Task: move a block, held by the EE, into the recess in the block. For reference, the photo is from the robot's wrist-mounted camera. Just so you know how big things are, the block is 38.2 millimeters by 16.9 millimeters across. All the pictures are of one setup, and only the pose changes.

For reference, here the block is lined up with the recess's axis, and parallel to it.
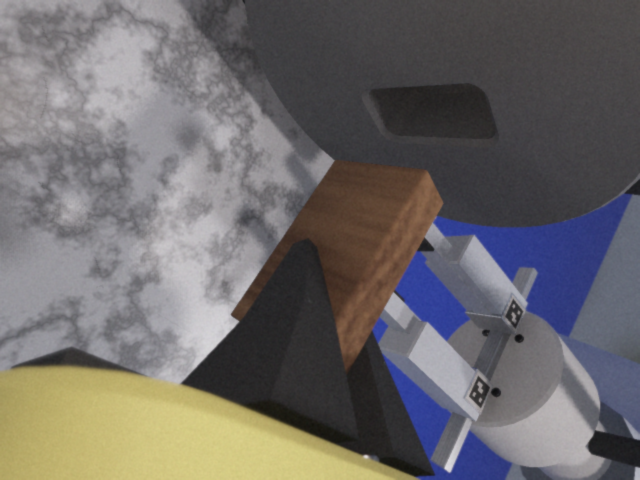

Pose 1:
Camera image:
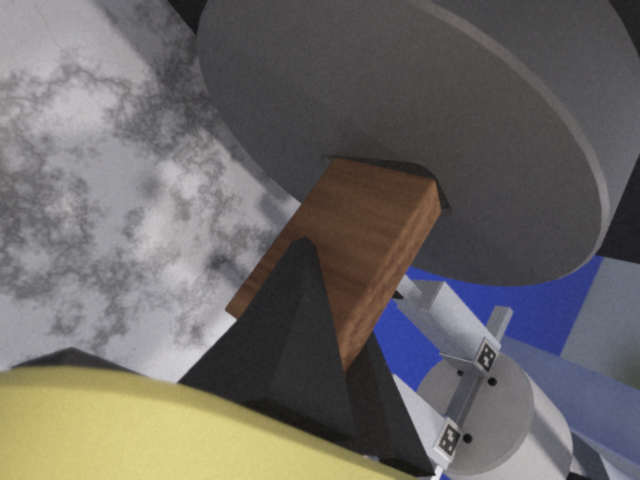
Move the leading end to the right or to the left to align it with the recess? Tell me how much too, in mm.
1 mm left
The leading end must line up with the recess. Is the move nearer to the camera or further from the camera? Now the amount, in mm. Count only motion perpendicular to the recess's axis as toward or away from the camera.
5 mm further
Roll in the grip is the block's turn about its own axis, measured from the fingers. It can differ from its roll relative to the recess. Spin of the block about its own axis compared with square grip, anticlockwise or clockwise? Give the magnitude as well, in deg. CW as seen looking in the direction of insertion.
10° clockwise
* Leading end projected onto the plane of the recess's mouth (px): [387, 181]
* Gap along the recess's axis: 1 mm

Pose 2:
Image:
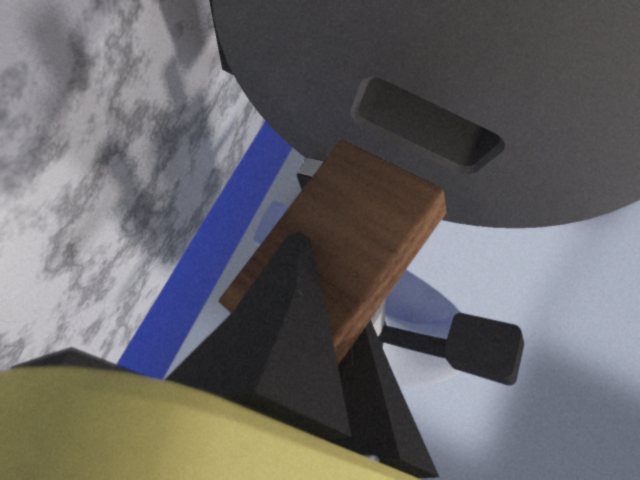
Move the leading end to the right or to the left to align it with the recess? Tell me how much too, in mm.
3 mm right
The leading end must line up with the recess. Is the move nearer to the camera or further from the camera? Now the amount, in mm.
0 mm
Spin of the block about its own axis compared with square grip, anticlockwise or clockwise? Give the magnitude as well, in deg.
19° clockwise
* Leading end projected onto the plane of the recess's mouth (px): [414, 126]
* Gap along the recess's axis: 20 mm

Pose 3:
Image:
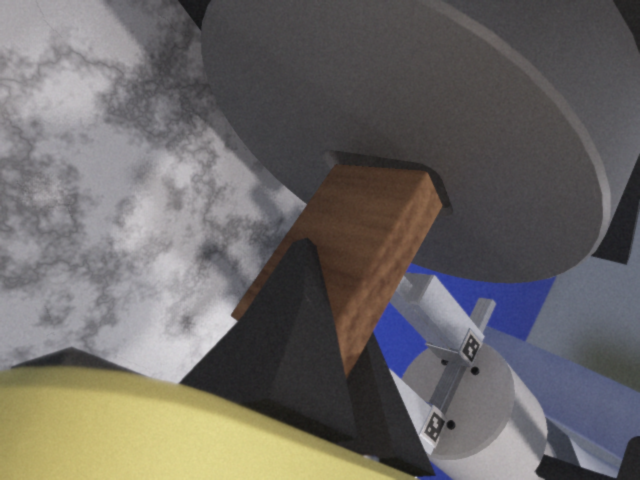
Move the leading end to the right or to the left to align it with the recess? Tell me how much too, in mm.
1 mm left
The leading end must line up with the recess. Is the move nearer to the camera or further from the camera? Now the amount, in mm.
5 mm further
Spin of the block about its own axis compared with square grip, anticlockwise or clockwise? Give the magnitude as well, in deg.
0°
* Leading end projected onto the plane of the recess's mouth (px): [389, 178]
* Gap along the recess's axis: 2 mm

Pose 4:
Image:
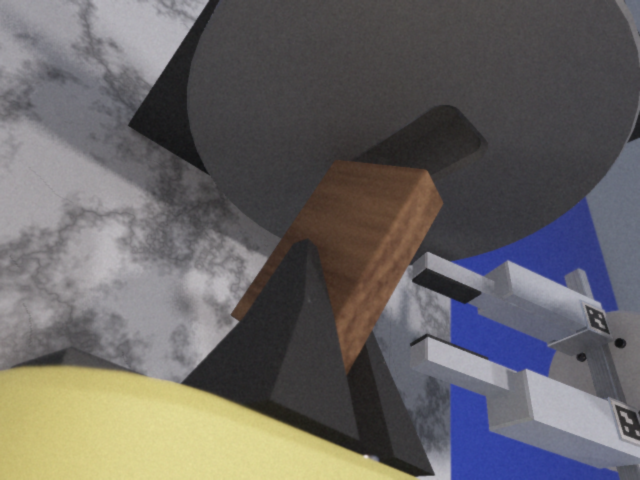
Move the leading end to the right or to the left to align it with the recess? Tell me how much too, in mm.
7 mm right
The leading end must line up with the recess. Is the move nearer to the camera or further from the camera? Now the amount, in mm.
1 mm further
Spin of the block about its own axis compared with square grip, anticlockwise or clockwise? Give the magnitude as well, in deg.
0°
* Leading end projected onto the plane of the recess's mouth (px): [387, 160]
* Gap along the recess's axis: 9 mm

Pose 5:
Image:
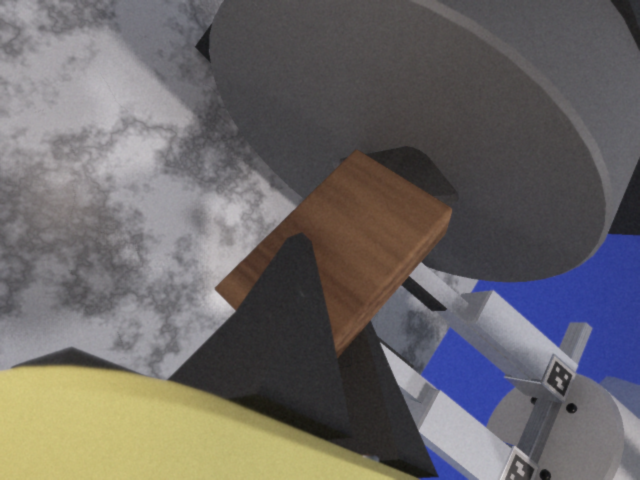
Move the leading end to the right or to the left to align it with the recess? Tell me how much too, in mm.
5 mm left
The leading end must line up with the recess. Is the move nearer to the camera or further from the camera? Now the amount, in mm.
8 mm further
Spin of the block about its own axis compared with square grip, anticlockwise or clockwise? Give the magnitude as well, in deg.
24° clockwise
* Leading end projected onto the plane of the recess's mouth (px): [408, 178]
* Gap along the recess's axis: 5 mm

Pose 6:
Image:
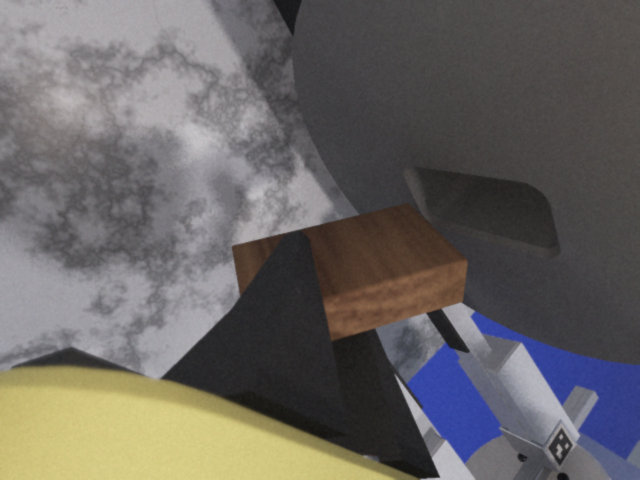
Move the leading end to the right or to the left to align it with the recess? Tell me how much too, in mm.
1 mm right
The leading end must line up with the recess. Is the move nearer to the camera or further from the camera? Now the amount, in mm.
17 mm nearer
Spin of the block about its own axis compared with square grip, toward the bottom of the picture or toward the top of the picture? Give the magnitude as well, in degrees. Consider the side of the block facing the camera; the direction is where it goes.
9° up
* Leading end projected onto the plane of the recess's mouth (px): [452, 227]
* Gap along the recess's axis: 10 mm

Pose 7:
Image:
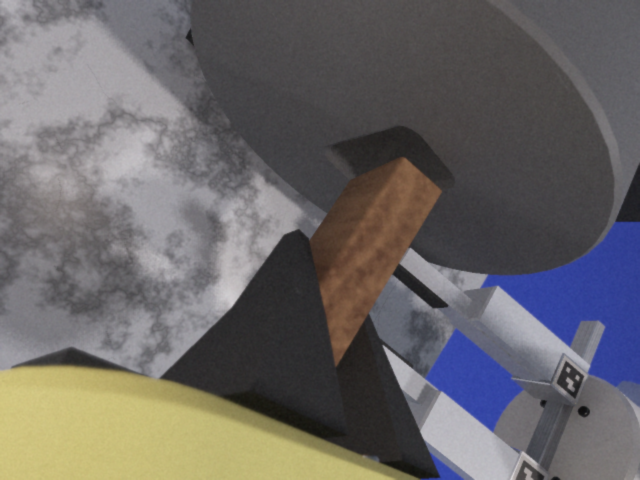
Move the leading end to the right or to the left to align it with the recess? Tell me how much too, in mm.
6 mm left
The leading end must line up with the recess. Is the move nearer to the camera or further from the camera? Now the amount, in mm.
2 mm nearer
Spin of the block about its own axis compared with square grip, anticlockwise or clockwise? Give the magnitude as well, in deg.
29° anticlockwise
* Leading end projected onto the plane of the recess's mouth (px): [395, 177]
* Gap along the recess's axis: 3 mm
